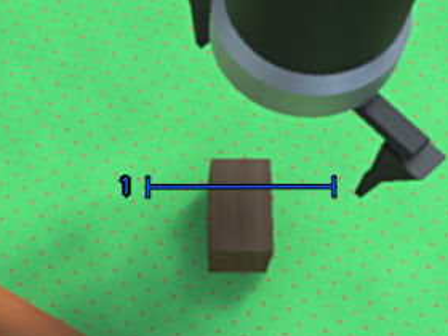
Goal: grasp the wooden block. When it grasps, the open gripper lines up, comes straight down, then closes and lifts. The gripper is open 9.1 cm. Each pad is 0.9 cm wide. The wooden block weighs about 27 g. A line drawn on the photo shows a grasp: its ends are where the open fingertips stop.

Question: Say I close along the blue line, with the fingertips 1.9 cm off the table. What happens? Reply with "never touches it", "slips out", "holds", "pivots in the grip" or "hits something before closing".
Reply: holds
